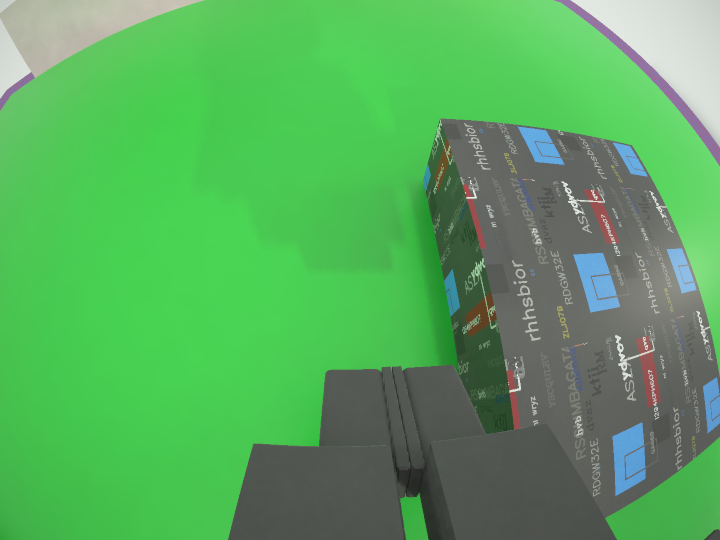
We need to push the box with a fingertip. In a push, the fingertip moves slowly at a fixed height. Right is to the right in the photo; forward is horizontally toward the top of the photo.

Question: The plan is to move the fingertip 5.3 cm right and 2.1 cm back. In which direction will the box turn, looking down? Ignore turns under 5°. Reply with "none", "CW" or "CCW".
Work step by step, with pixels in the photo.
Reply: The push goes from (390, 382) to (568, 436).
In the photo, it goes mostly right.
The center of mass is at (593, 302). Projected to the push's height, it's at (612, 291).
The push's line passes below the center of mass.
Pushing right, below the center of mass, turns it counterclockwise.
Answer: CCW

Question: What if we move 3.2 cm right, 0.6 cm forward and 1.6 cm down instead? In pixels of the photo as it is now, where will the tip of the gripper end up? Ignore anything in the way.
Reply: (481, 365)

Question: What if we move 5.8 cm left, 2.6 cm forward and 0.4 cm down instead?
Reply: (198, 290)

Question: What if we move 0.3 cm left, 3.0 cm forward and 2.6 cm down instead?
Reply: (371, 303)

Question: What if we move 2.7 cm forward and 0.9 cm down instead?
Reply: (384, 296)

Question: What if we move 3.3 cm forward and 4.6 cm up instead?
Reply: (413, 148)
